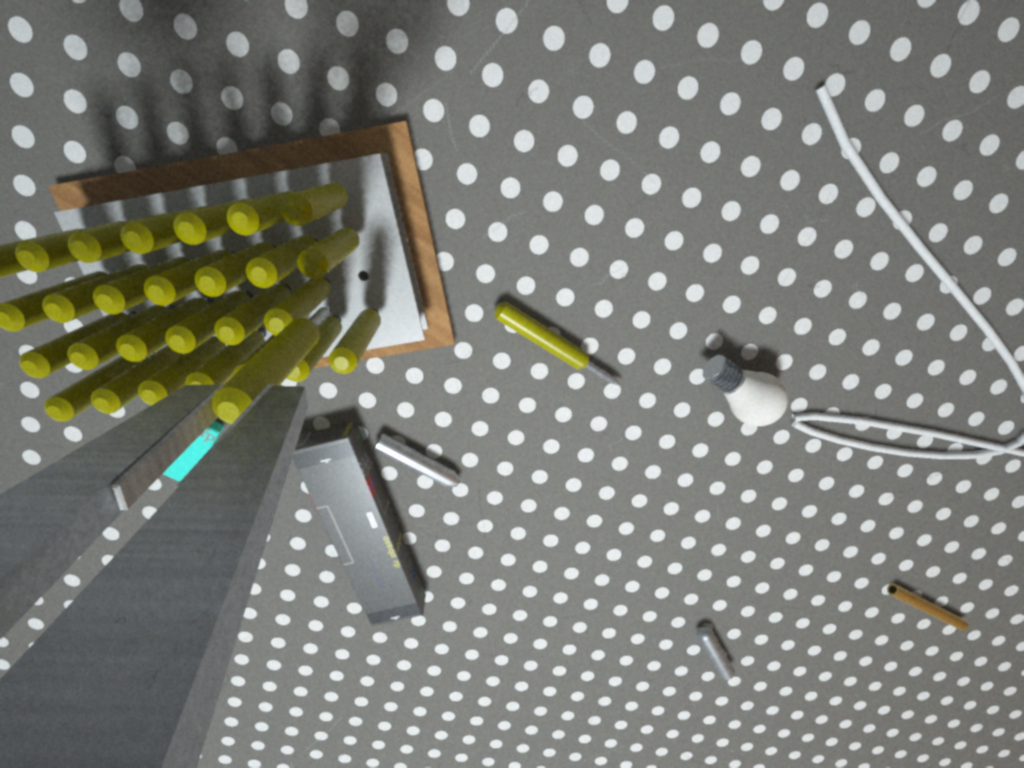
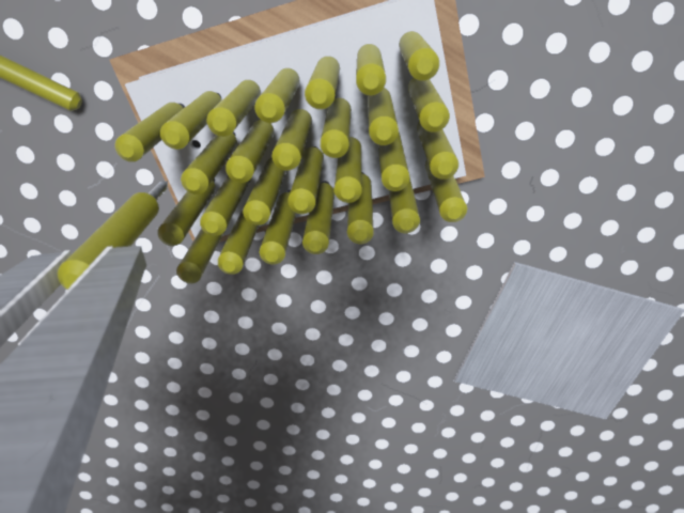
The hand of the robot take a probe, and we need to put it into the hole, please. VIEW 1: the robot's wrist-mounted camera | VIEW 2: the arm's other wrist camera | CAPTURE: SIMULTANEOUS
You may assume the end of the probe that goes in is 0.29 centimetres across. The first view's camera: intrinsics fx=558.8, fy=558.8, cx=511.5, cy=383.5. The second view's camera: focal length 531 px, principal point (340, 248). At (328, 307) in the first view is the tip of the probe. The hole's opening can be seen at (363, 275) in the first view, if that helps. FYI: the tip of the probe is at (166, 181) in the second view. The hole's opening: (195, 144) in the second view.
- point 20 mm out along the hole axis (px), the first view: (350, 289)
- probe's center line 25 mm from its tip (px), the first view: (298, 338)
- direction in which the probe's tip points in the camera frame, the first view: [0.00, -0.43, 0.90]
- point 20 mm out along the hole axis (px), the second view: (179, 162)
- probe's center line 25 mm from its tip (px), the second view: (138, 211)
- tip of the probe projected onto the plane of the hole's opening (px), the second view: (201, 143)
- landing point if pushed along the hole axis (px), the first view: (357, 276)
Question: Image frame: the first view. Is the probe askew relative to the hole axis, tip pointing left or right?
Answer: right
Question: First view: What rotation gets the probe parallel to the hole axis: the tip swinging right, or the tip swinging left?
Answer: left
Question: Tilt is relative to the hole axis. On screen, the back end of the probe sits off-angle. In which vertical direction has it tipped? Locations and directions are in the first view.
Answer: Down
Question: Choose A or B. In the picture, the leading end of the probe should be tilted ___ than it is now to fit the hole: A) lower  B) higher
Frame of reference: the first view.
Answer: A
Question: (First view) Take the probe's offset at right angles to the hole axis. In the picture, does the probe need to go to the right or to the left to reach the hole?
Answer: It needs to go to the right.
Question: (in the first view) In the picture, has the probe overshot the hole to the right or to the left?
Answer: It has overshot to the left.
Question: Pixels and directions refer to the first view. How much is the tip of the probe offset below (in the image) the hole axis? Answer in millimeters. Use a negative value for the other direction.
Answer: 0.3
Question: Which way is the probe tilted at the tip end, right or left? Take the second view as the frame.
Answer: Left
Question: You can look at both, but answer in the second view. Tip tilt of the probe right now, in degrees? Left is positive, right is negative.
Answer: +2°
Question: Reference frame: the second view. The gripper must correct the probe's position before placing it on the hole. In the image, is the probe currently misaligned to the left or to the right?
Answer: To the right
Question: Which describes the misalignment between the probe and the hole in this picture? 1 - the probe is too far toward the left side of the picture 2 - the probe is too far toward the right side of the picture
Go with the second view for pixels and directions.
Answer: 2
